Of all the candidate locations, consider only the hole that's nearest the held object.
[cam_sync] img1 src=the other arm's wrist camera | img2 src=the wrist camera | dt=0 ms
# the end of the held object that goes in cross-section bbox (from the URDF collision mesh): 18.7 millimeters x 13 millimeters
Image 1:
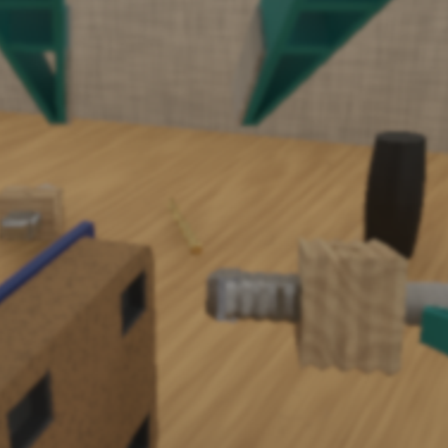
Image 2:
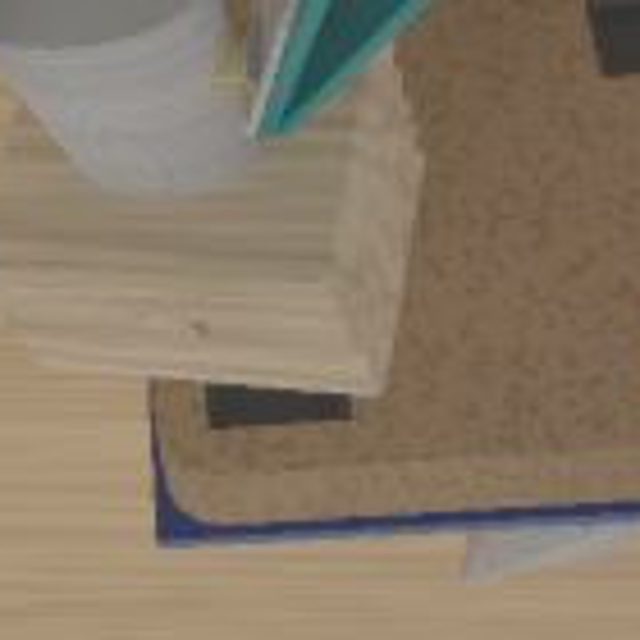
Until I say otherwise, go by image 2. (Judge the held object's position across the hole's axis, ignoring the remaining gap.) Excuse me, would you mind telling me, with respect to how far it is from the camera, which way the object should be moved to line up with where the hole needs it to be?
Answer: Farther from the camera

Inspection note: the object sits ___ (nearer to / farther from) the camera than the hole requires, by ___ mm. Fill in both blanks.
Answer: Nearer to, 7.0 mm

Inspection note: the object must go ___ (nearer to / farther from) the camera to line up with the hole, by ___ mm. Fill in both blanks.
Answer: Farther from, 7.0 mm

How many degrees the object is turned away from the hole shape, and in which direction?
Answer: 16° clockwise

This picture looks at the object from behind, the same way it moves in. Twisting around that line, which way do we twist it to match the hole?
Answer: Counterclockwise.

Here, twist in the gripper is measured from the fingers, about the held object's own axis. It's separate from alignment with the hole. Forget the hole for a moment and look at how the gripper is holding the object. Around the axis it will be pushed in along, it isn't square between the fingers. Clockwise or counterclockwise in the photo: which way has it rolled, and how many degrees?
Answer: clockwise, 16 degrees

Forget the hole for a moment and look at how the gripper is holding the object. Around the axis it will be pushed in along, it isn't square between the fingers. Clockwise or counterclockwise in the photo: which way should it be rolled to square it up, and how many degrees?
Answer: counterclockwise, 16 degrees

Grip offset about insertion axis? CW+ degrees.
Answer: +16°

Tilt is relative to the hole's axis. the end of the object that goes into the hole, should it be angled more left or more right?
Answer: left
